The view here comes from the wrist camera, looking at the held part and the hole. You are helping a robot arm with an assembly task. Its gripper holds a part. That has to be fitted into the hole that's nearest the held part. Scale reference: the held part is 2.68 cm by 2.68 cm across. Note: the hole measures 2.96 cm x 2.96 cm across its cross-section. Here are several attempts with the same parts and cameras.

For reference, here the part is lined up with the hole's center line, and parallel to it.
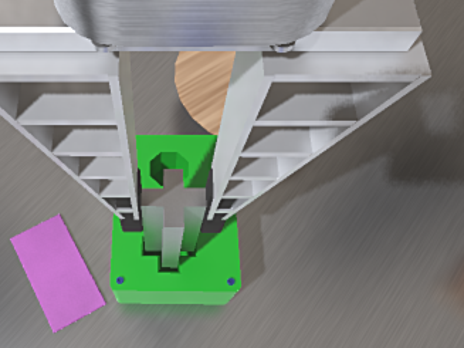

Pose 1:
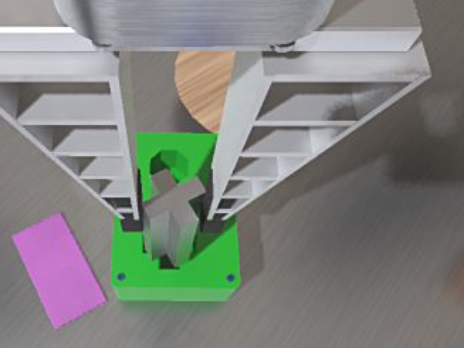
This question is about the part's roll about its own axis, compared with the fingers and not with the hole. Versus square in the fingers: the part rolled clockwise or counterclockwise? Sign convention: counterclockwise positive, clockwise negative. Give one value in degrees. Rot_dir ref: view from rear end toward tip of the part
29
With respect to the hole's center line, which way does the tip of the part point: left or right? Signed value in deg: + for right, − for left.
0
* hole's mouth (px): (169, 242)
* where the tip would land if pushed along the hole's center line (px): (169, 246)
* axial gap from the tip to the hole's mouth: 5.1 mm

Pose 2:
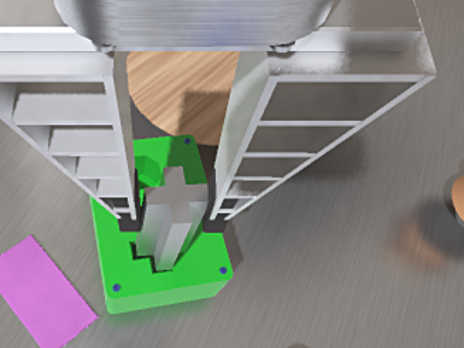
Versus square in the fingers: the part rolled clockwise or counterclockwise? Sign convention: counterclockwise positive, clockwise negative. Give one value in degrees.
8
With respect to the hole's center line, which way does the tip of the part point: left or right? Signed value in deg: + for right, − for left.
0
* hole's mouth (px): (157, 246)
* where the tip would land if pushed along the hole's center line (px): (159, 250)
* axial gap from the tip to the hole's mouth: 5.1 mm

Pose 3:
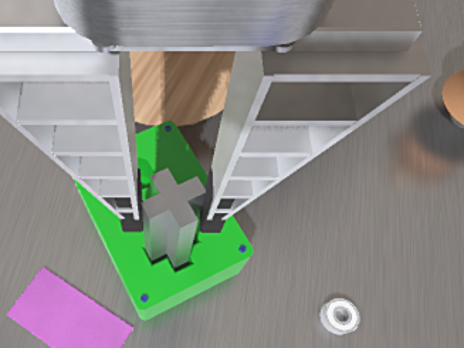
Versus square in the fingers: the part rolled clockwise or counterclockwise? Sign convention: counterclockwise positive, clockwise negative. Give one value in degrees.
28
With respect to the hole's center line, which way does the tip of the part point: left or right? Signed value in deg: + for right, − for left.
0
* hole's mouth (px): (171, 244)
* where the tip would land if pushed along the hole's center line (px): (169, 244)
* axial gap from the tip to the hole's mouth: 0.2 mm

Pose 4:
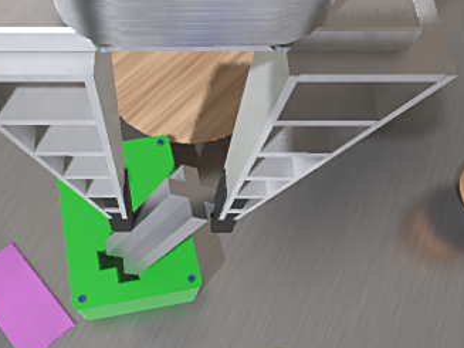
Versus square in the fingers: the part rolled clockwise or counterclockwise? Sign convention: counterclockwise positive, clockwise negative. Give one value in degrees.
9
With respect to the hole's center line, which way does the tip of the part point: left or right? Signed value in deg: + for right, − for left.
-33
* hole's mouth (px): (125, 255)
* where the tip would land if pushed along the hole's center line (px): (130, 256)
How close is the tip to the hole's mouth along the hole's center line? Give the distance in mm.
Can't tell exactly at this size: probably 0 to 18 mm. A closer look would settle it.

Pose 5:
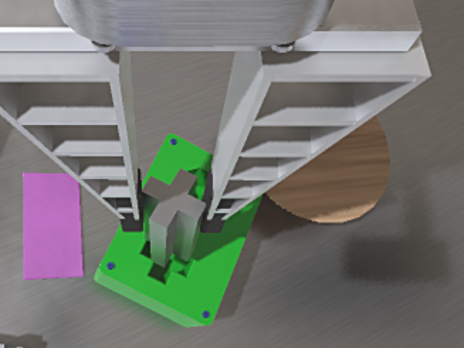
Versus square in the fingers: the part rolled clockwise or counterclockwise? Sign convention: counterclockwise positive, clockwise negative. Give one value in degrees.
-29
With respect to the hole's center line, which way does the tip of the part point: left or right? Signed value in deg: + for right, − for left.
13
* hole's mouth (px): (167, 256)
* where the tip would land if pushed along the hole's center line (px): (165, 247)
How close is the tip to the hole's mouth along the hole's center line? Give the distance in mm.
Can't tell exactly at this size: probably 0 to 19 mm. A closer look would settle it.

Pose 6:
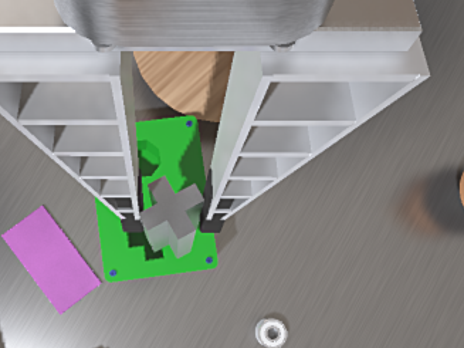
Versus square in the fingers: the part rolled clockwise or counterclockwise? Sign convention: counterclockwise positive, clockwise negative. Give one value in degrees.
29
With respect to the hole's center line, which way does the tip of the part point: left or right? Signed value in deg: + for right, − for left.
5
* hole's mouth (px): (151, 235)
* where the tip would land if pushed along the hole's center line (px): (168, 237)
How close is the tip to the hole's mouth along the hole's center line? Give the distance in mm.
Can't tell exactly from nearly end-on: probably 11 to 37 mm. A look from the side would settle it.

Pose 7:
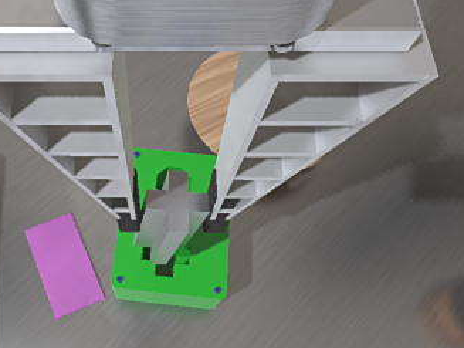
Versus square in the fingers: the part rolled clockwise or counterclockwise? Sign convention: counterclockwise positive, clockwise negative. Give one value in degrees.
0
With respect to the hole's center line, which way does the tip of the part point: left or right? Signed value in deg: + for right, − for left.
-6
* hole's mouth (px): (166, 252)
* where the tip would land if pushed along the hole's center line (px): (156, 256)
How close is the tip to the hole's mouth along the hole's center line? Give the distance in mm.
Can't tell exactly at this size: probably 15 to 41 mm. A closer look would settle it.
